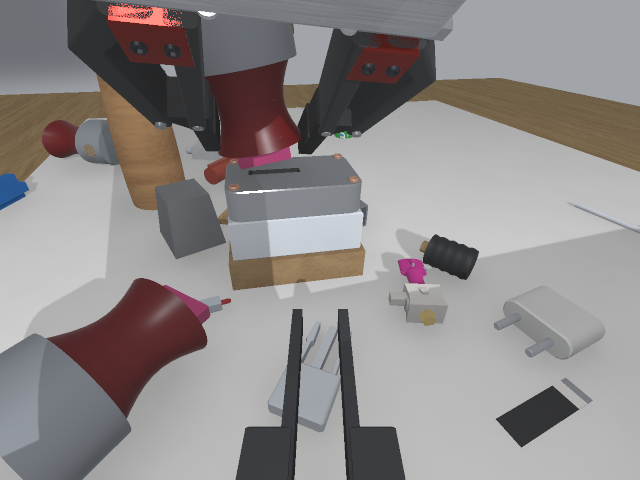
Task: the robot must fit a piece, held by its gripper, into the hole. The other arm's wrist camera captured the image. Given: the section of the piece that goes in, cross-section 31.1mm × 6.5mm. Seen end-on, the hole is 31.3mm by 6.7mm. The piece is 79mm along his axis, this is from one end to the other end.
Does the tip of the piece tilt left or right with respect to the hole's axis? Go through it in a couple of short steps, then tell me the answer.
Tip at (265, 162)
50 mm back along its center line: (242, 71)
If it were straight, that would be at (258, 69)
The difference has a component of 16.2 px left
At about 1.97 px/mm, that's 16.2 / 1.97 = 8.2 mm
Its tail end leans asin(8.2 / 50) = 9° that way, so its tip points right
Final answer: right

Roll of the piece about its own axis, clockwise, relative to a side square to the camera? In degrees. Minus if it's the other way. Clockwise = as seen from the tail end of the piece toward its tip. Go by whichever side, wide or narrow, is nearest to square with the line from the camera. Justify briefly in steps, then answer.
Across its tip, its midline runs from (241, 167) to (289, 157)
Square to the camera, that would run from (241, 167) to (289, 156)
So it's rolled about 2° clockwise
Final answer: 2

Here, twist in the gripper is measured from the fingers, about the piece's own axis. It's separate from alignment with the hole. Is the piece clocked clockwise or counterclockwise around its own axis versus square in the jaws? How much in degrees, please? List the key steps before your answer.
Across its tip, its midline runs from (241, 167) to (289, 157)
Square in the fingers, that would run from (241, 167) to (289, 157)
So it's rolled about 0°
Final answer: 0 degrees

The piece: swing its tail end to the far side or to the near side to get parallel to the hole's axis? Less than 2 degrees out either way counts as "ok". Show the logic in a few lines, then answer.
If it were straight, the piece would be seen about 69° from end-on
It's seen about 69° from end-on
Its tail end leans 69 - 69 = 0°
Final answer: ok

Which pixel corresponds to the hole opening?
(274, 171)

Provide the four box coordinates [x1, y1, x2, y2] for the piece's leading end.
[241, 155, 290, 169]

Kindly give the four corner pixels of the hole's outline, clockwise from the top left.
(248, 170), (298, 167), (300, 171), (248, 174)

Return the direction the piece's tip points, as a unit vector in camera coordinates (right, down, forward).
[0.14, 0.80, 0.58]

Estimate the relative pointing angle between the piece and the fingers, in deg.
56 degrees

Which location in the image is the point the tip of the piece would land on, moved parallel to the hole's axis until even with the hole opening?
(266, 171)
